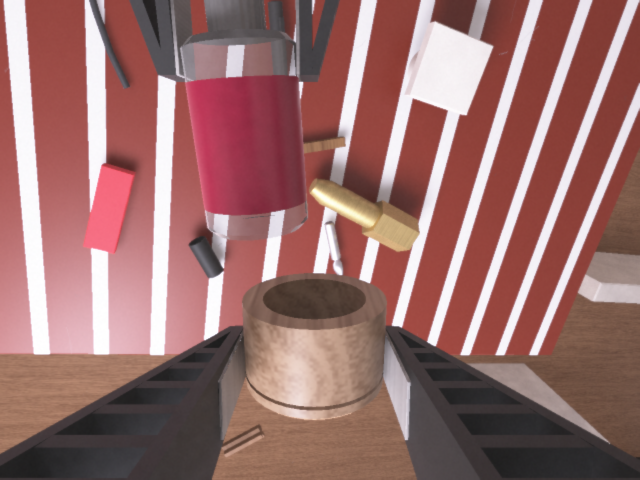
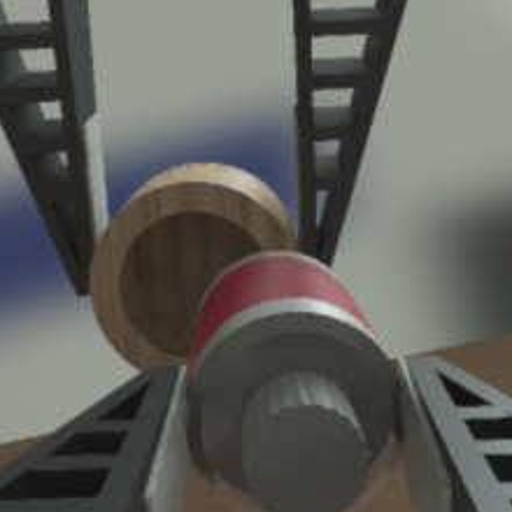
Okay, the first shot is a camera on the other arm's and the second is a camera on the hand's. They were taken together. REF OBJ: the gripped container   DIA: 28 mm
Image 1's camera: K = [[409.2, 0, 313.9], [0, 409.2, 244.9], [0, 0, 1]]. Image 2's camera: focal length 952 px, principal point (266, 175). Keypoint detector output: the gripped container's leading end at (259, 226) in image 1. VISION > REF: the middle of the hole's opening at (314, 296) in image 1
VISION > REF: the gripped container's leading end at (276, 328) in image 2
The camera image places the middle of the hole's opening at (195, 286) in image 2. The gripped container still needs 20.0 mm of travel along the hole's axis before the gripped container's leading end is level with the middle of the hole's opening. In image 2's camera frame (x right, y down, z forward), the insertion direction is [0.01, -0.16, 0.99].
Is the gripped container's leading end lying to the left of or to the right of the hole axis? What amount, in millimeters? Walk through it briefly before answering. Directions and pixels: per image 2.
Leading end at (276, 328), hole at (195, 286)
Gap along the axis ≈ 20.0 mm
Pushed straight in, it lands at (276, 296)
Its miss has a component of 81.5 px to the right
Scale that way ≈ 5.17 px/mm
Offset = 81.5 / 5.17 = 15.8 mm
Answer: right, 15.8 mm
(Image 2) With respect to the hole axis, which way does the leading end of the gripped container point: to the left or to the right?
left
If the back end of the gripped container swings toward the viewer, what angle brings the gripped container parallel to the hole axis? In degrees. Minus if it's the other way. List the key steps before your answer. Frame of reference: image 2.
Leading end at (276, 328)
50 mm back along its center line: (299, 432)
If it were straight, that would be at (275, 458)
The difference has a component of 28.6 px toward the viewer
At about 7.82 px/mm, that's 28.6 / 7.82 = 3.7 mm
Its back end leans asin(3.7 / 50) = 4° that way, so its leading end points away from the viewer
Answer: -4
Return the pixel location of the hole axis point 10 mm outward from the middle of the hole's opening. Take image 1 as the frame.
(314, 263)
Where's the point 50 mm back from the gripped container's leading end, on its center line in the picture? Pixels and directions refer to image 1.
(237, 28)
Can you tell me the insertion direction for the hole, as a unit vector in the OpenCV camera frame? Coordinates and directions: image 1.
[0.00, 0.96, 0.27]
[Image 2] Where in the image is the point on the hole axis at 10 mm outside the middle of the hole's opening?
(190, 301)
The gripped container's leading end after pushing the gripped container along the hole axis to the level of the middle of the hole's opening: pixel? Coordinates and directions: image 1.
(261, 293)
